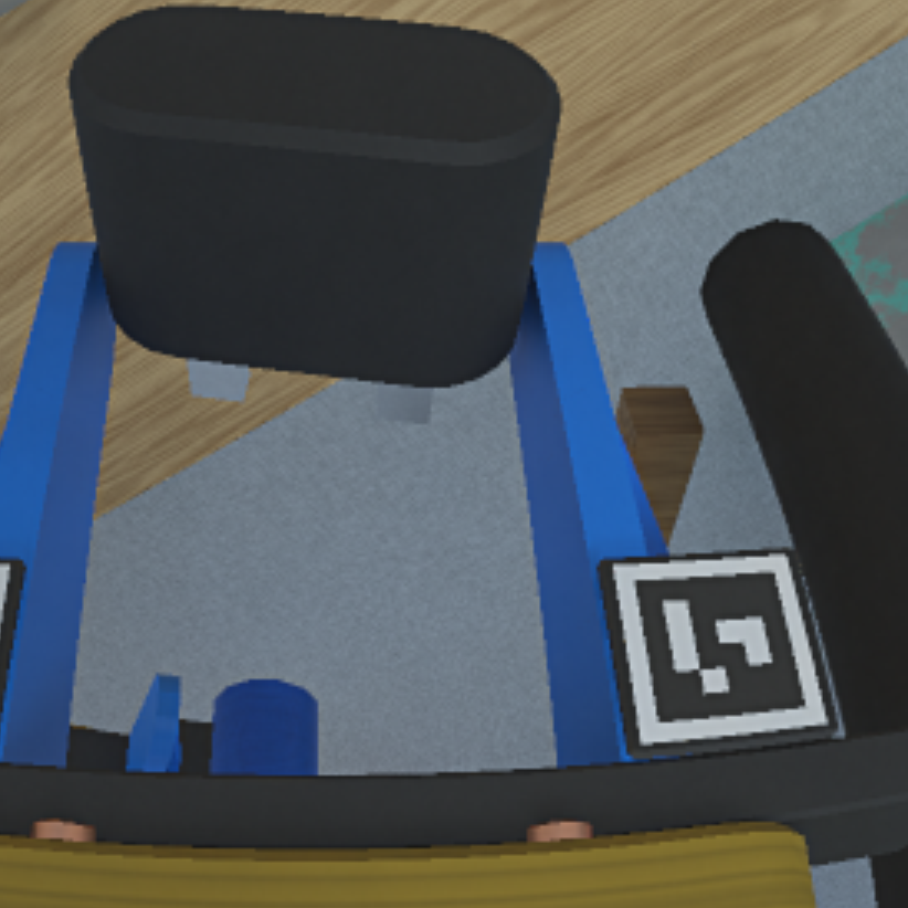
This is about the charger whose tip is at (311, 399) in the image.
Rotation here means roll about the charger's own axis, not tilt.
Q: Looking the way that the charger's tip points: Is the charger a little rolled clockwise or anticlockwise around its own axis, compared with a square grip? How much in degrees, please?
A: 9° clockwise
